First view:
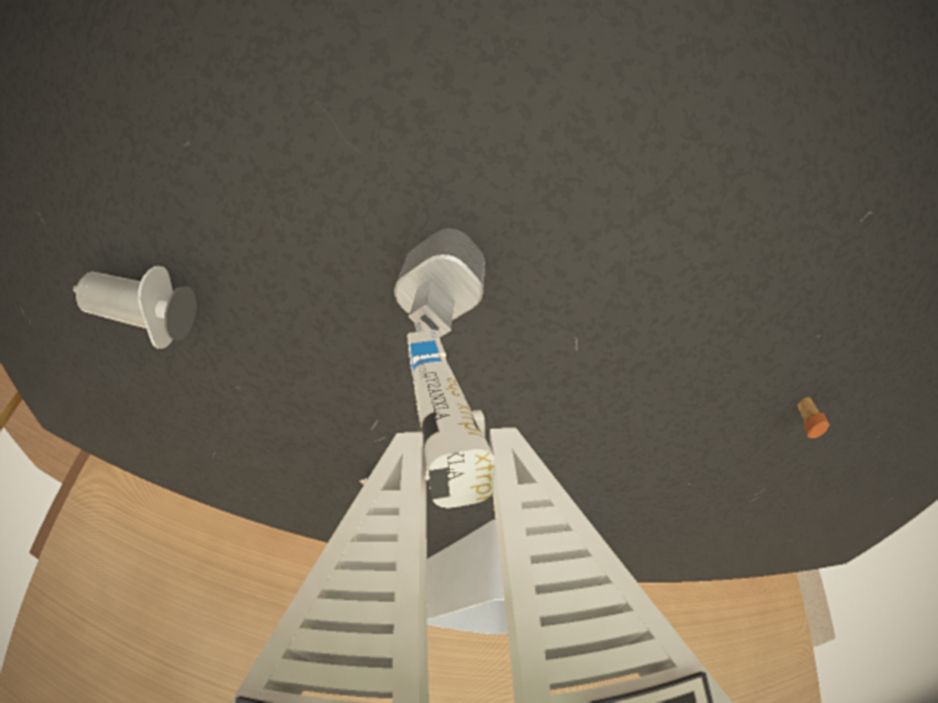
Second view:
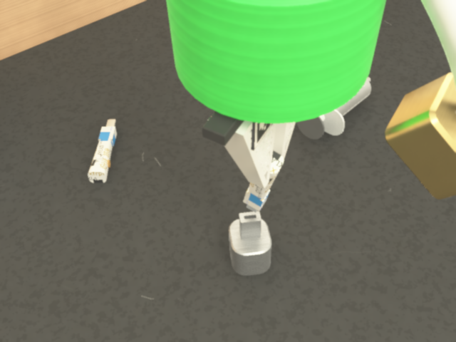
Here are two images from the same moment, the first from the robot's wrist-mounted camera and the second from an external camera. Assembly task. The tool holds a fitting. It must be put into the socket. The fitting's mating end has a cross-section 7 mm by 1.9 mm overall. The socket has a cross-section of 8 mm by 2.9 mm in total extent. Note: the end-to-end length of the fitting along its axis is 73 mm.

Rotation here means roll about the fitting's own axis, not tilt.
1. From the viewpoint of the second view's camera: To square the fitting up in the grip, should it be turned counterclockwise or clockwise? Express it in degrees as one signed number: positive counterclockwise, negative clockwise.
-1
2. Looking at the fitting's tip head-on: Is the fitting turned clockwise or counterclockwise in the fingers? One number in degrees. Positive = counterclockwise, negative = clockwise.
-1
